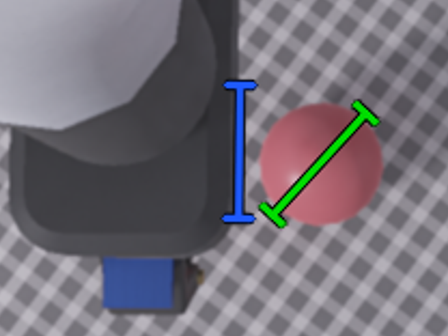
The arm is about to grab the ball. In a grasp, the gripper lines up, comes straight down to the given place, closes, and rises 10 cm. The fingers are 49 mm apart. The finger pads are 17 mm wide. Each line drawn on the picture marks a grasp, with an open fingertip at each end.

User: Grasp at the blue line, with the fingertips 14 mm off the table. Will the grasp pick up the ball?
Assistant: No.
